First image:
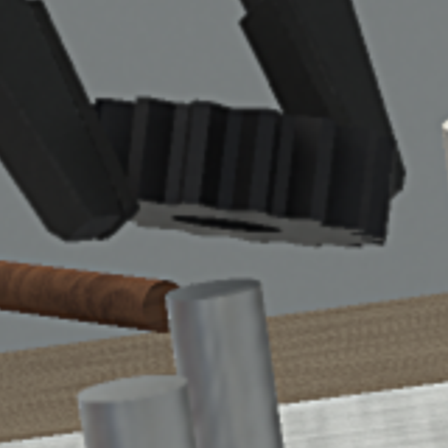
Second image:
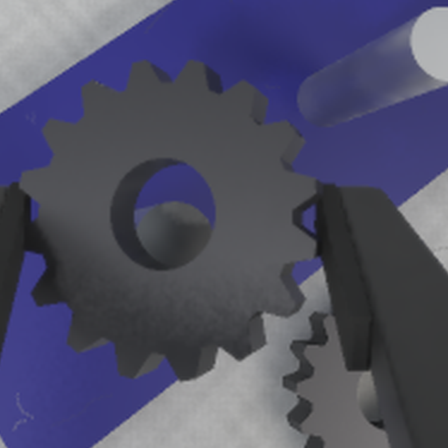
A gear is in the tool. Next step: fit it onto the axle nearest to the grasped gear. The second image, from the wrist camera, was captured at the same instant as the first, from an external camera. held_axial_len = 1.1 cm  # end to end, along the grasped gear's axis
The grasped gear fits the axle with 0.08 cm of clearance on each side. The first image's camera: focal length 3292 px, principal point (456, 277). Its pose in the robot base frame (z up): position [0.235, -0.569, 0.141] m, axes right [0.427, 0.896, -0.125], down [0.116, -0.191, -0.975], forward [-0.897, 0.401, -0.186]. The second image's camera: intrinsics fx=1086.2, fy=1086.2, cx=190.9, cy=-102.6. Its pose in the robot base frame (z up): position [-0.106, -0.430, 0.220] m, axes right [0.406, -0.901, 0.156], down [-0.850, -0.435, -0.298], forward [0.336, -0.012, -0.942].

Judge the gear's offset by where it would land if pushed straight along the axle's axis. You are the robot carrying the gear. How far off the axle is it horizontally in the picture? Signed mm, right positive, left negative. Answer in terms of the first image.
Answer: +2.4 mm

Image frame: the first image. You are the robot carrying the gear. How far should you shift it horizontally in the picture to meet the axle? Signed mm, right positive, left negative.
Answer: -2.4 mm

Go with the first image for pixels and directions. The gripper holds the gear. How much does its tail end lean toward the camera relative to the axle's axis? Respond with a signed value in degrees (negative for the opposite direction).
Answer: -15

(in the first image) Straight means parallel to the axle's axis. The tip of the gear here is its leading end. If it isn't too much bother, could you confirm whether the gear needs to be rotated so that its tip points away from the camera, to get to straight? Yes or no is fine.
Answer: Yes

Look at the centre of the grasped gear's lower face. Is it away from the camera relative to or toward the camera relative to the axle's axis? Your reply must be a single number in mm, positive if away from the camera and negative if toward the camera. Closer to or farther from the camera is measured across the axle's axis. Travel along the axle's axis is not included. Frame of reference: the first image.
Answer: -2.4

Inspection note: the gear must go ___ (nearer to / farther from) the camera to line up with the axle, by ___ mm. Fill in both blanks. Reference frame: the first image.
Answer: Farther from, 2.4 mm
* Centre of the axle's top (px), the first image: (213, 289)
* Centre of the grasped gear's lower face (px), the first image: (226, 224)
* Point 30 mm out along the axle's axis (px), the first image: (174, 16)
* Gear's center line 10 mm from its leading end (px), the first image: (237, 132)
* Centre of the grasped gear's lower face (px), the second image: (182, 215)
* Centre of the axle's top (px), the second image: (174, 244)
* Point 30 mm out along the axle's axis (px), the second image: (216, 245)
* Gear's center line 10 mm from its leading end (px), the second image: (164, 213)
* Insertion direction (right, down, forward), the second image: [-0.16, 0.30, 0.94]
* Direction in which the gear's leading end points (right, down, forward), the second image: [0.21, 0.29, 0.93]
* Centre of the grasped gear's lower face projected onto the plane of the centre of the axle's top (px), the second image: (174, 216)
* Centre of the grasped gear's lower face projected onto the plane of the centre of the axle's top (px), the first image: (235, 290)

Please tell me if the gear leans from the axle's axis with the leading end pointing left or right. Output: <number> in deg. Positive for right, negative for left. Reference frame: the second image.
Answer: +21

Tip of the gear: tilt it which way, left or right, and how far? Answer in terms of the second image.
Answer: 21° to the left
